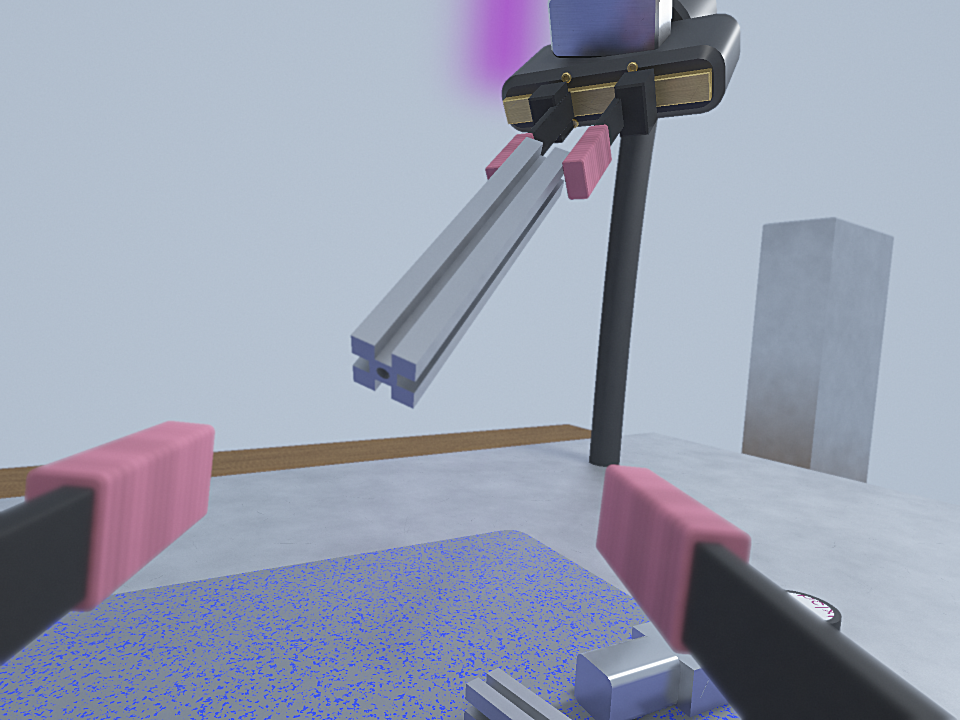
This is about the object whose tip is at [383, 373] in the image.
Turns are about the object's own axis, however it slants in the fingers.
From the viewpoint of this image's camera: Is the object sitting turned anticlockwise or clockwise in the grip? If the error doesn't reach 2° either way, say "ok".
clockwise
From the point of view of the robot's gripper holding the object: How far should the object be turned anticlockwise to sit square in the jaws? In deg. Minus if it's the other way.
-24.4
